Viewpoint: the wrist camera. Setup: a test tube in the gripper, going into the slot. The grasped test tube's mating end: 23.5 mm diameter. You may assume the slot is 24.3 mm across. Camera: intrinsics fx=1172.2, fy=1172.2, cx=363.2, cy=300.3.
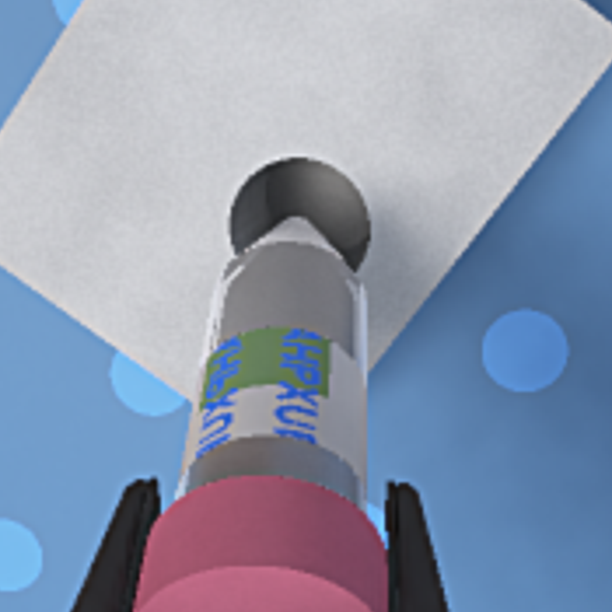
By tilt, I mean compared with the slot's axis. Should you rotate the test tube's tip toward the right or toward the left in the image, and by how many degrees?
Toward the right, 4°
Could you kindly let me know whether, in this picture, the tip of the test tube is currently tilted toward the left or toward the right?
The tip is tilted toward the left.
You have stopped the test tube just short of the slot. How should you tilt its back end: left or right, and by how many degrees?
Left, 4°
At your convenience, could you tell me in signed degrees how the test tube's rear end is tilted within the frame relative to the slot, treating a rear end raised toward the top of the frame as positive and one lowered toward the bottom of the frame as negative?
-21°
